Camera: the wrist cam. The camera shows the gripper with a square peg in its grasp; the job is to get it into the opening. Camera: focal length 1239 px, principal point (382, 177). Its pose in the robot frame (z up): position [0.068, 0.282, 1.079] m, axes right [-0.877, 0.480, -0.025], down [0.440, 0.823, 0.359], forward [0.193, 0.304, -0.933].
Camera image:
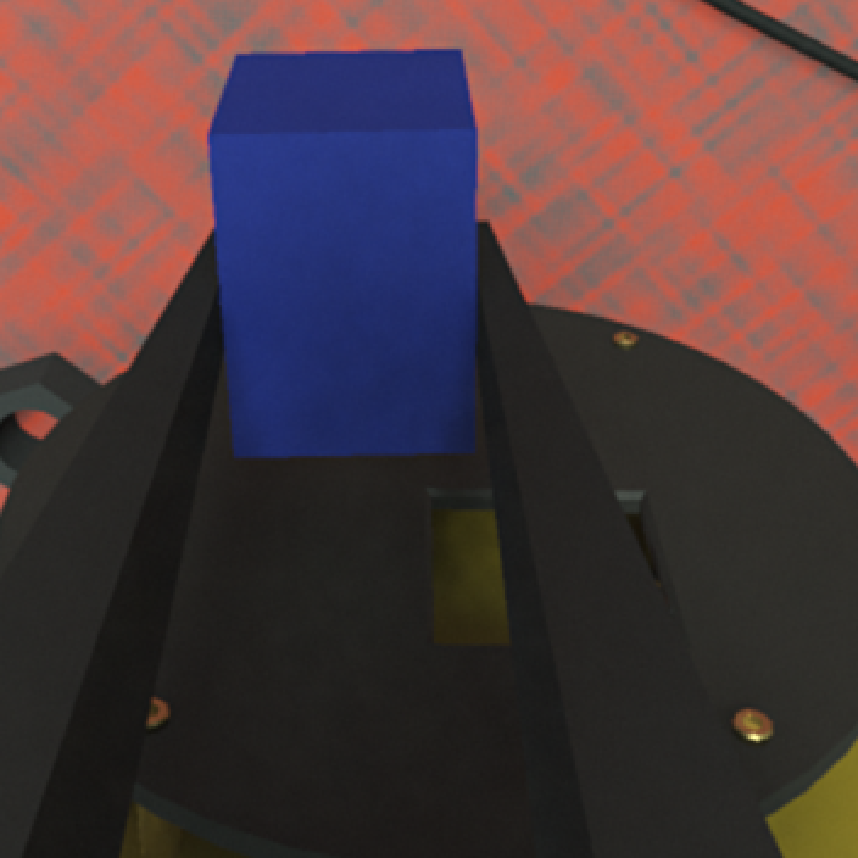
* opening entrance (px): (546, 560)
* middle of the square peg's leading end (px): (356, 388)
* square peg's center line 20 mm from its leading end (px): (352, 267)
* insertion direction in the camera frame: [0.00, 0.93, 0.36]
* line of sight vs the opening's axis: 52 degrees
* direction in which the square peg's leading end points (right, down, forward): [0.02, 0.92, 0.39]
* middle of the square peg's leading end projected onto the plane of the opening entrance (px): (357, 514)
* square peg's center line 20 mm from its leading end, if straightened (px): (355, 265)
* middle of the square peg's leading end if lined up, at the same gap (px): (553, 430)
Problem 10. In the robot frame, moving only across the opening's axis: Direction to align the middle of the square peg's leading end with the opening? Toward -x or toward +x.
-x
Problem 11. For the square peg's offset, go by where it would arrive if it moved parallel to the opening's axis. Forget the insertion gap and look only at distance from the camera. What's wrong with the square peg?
Too far from the camera.
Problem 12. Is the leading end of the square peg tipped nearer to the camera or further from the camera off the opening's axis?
further
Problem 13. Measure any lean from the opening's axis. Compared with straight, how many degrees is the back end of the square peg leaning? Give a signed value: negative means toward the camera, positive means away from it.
-2°
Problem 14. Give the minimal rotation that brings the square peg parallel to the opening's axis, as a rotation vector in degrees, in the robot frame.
[2, -1, -1]
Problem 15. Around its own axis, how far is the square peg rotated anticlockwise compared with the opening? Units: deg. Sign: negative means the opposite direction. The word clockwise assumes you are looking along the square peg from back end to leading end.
1
